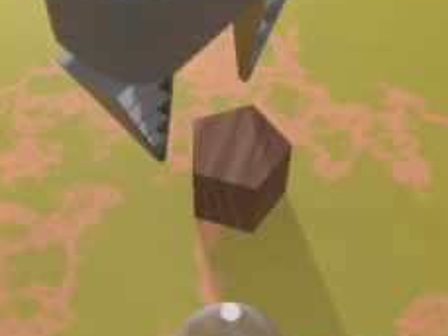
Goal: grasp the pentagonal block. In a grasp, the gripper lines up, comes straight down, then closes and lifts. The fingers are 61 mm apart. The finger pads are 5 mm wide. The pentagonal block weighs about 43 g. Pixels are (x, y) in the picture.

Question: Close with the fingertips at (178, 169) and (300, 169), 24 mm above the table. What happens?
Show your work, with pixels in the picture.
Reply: Way in: clear.
The fingers overlap it by 18 mm from their tips.
Width at the pads: 47 mm
Once gripped, the pads press on it head-on.
Weight: about 43 g
Center of mass: (236, 169), 4 mm horizontally from the middle of where it's gripped
The pads can hold that.
Answer: It's held firmly, and lifts cleanly.
